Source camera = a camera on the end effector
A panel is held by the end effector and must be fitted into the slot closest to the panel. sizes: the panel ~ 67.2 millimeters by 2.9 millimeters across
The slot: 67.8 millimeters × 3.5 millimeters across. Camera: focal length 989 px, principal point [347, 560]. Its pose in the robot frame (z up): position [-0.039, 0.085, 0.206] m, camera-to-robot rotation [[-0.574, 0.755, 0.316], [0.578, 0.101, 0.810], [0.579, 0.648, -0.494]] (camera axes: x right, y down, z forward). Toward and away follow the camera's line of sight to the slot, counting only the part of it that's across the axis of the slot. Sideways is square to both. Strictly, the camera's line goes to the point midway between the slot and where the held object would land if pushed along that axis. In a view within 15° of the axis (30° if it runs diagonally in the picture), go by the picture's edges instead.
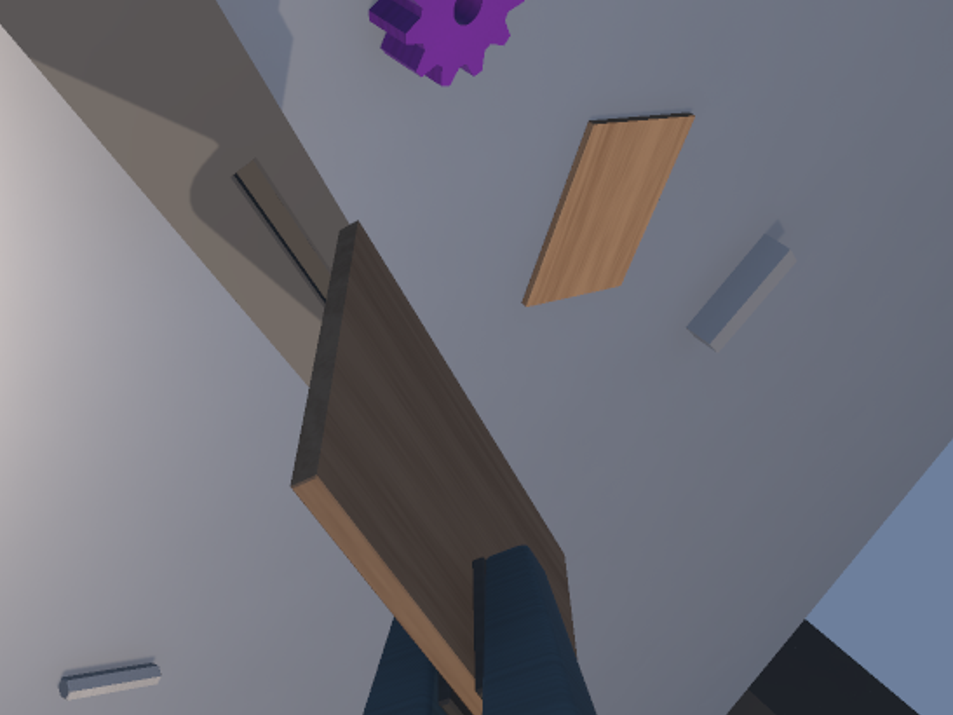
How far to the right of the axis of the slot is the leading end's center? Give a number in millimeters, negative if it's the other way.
7.2
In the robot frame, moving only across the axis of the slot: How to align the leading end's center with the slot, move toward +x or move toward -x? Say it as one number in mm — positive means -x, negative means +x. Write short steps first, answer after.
Move to the right ≈ -7.2 mm, along [-0.94, 0.29, 0.19]
Move away from the viewer ≈ 3.4 mm, along [0.29, 0.96, 0.00]
x: -7.2 × -0.94 + 3.4 × 0.29 = 7.8 mm
Final answer: -7.8
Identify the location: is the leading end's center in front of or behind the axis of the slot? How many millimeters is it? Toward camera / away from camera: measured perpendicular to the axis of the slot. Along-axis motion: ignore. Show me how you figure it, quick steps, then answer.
Leading end at [465, 411], slot at [336, 301]
Gap along the axis ≈ 35.3 mm
Pushed straight in, it lands at [362, 265]
Its miss has a component of 13.8 px toward the viewer
Scale that way ≈ 4.01 px/mm
Offset = 13.8 / 4.01 = 3.4 mm
Final answer: 3.4 mm in front
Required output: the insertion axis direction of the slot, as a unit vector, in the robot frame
[-0.18, 0.06, -0.98]
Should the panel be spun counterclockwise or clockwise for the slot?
Clockwise
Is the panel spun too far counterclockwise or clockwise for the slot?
Counterclockwise
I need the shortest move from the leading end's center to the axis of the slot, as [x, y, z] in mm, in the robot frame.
[7.7, 1.2, -1.3]
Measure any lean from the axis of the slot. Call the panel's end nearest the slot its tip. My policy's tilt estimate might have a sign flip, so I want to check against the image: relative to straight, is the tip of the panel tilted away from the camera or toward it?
The tip is tilted away from the camera.
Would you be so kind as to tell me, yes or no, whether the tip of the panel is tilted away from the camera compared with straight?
Yes
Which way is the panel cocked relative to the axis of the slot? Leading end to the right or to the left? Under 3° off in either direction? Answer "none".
right
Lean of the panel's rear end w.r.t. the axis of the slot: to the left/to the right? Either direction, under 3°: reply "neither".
left
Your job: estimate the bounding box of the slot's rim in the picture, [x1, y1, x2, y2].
[235, 162, 407, 399]
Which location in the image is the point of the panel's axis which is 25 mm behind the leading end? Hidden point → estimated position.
[467, 518]
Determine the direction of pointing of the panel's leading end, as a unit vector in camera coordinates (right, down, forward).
[0.08, -0.68, 0.73]
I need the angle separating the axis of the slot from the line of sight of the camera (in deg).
49
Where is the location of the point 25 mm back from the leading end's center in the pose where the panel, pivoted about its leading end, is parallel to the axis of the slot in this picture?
[553, 536]
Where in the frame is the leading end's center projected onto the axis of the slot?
[433, 448]
